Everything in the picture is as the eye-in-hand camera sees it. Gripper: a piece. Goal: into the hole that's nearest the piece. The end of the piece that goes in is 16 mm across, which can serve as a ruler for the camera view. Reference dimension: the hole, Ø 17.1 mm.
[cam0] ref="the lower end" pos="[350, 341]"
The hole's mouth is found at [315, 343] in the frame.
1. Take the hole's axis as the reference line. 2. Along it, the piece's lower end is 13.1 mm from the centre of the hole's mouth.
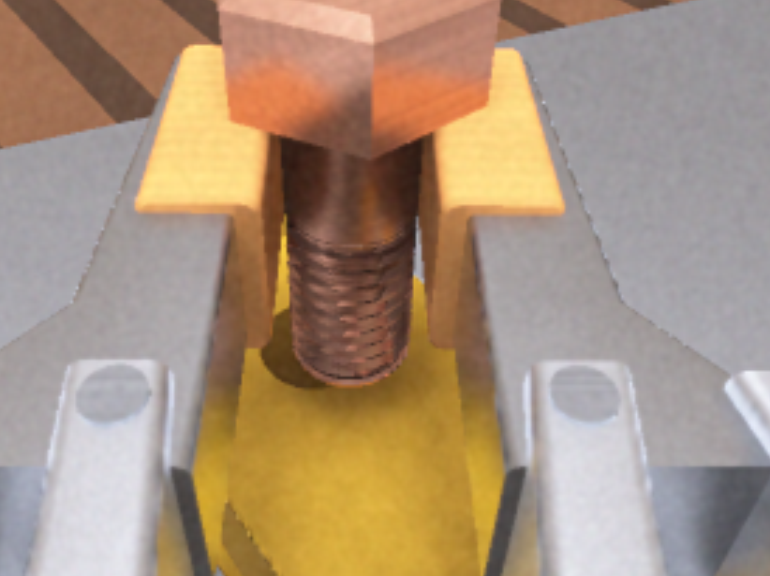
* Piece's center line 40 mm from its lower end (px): [352, 89]
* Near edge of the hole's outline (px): [315, 389]
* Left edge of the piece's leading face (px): [296, 342]
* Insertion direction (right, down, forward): [-0.02, 0.78, 0.62]
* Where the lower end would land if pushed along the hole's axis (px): [350, 401]
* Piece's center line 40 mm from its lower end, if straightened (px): [352, 89]
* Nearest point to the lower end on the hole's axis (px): [313, 283]
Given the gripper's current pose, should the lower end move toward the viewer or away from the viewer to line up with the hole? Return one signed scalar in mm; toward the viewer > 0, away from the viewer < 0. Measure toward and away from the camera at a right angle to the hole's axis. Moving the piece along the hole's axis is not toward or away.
-10.8
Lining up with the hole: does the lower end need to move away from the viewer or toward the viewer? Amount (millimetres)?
Away, 10.8 mm
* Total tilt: 0 degrees
